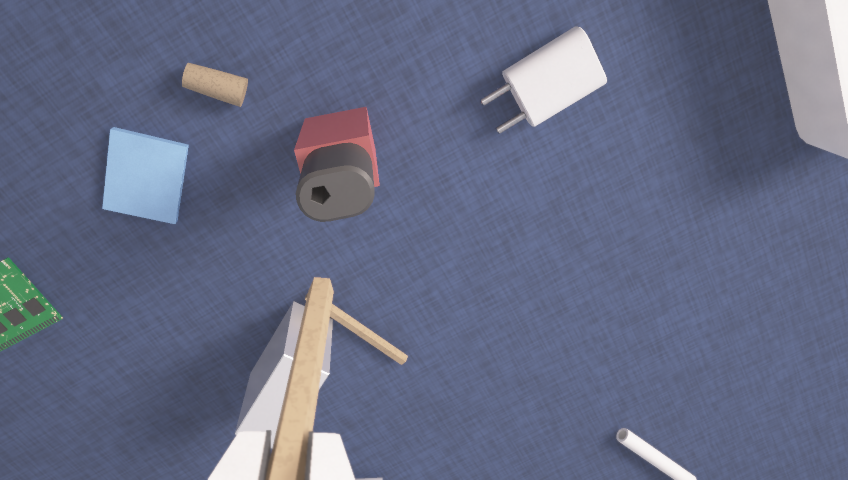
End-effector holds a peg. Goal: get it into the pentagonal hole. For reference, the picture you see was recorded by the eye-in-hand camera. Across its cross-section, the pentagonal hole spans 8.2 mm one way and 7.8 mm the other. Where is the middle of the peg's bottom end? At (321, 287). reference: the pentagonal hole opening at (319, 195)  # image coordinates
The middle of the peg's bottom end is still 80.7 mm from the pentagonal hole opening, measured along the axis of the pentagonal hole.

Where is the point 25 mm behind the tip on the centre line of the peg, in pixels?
(312, 332)
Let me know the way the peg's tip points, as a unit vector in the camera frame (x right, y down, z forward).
[-0.06, -0.40, 0.91]
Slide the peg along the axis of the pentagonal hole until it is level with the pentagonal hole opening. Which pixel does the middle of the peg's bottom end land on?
(330, 197)
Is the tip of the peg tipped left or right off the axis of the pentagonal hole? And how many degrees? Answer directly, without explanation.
2° right
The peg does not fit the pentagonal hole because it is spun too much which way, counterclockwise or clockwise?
clockwise
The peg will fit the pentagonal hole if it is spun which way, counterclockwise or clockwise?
counterclockwise
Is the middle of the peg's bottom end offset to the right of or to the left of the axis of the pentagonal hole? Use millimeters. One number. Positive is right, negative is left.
4.7
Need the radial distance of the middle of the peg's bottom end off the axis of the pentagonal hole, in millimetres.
4.7
